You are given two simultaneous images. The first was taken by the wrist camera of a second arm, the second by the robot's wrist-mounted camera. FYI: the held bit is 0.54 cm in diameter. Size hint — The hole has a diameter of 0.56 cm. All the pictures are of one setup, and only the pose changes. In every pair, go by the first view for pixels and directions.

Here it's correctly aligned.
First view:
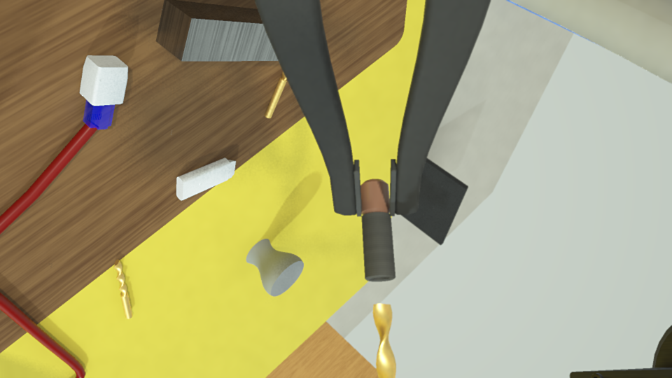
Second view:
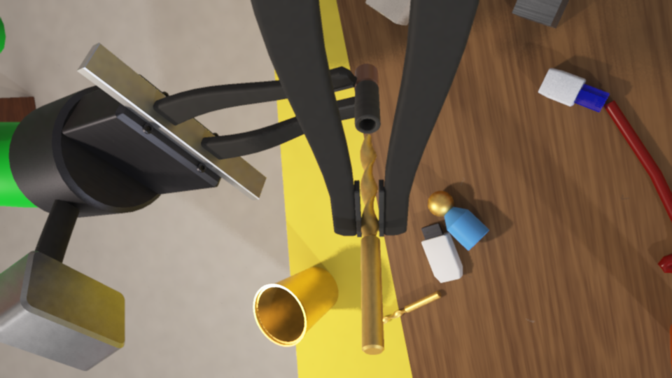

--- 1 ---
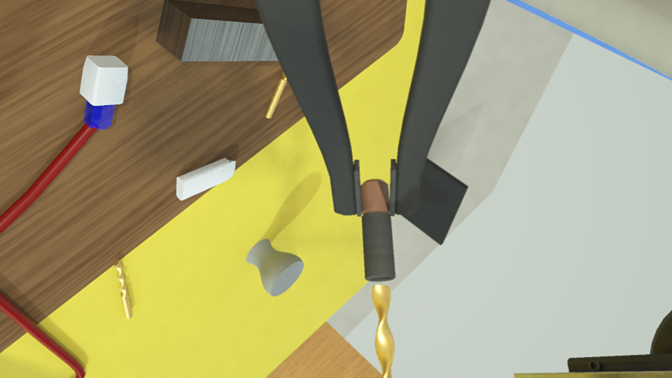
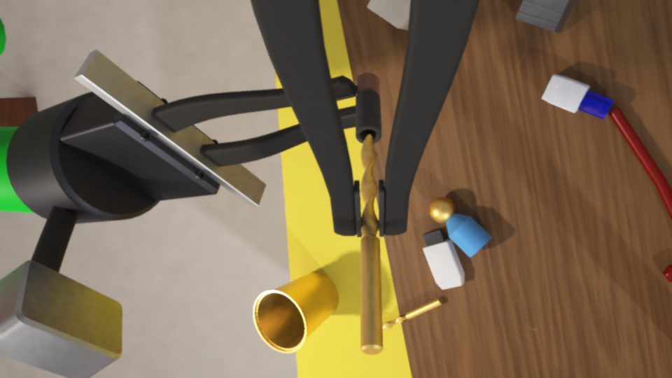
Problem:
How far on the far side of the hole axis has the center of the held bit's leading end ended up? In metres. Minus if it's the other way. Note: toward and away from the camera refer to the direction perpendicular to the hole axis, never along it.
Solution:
0.0001

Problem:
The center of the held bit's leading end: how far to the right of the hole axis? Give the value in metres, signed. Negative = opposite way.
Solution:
0.0000

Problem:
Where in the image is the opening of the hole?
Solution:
(380, 279)

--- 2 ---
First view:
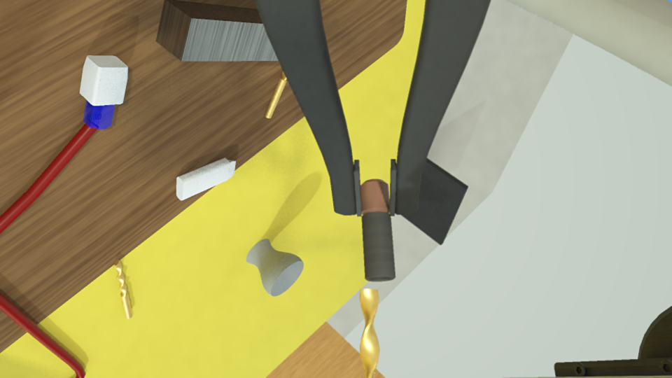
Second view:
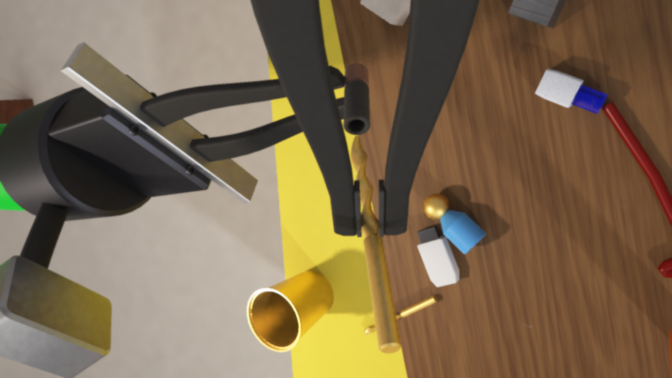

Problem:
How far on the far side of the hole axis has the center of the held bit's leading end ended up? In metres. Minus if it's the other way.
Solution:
-0.0020

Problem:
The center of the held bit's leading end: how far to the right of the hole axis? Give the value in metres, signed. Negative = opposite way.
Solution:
-0.0033

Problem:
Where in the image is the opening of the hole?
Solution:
(380, 279)

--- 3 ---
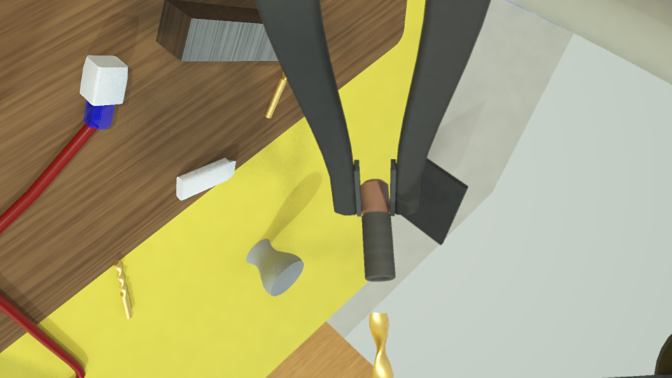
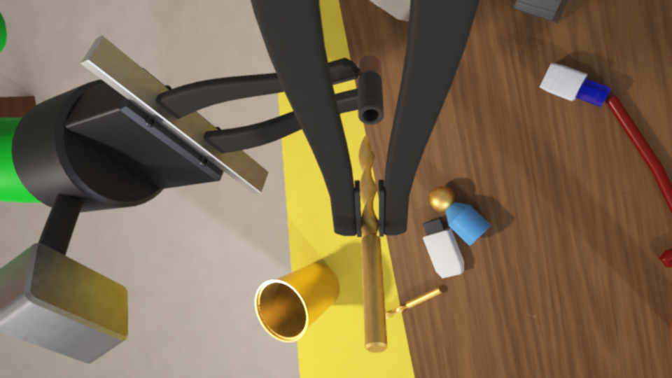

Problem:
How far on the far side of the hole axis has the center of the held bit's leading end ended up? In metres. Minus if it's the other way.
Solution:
-0.0028

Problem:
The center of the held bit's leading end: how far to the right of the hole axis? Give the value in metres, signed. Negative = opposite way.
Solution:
-0.0012

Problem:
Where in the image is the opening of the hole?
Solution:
(380, 279)

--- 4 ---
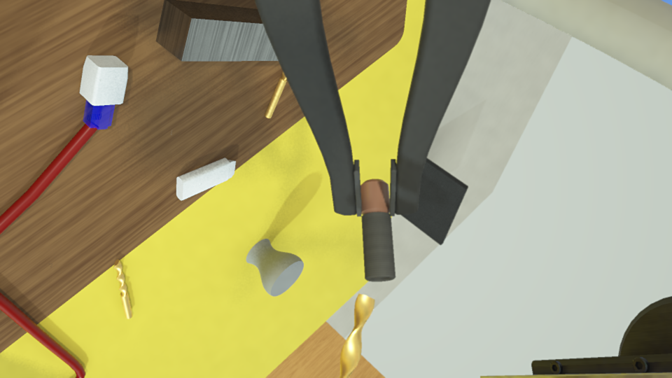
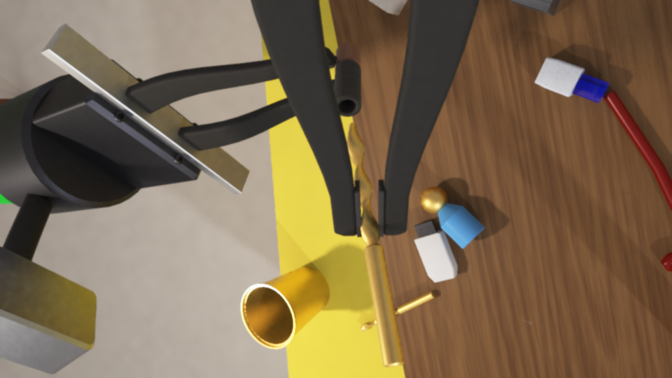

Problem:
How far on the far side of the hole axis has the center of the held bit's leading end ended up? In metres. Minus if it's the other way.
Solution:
-0.0007

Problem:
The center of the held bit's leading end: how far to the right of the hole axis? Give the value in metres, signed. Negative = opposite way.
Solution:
-0.0041

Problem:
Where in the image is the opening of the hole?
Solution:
(380, 279)
